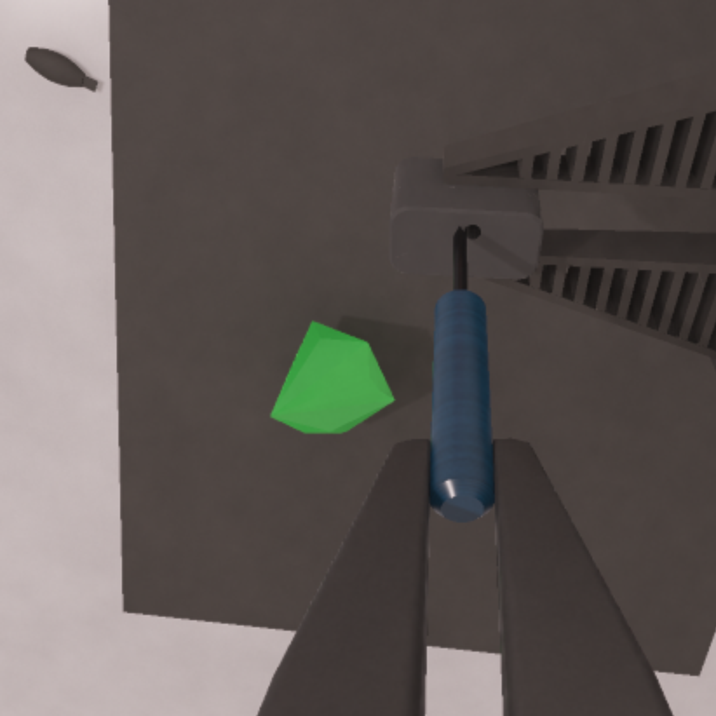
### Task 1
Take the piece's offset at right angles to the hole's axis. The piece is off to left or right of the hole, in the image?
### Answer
Left
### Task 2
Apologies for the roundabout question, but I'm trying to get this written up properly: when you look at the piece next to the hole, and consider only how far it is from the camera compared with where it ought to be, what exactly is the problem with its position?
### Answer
It's too close to the camera
